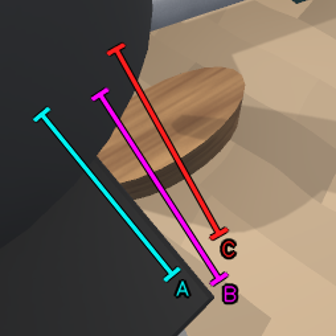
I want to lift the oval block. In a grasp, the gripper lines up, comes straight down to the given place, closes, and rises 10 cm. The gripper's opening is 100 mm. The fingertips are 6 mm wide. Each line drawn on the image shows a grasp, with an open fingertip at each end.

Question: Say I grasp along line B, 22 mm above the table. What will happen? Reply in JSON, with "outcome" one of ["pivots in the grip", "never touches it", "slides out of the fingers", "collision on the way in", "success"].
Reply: {"outcome": "success"}
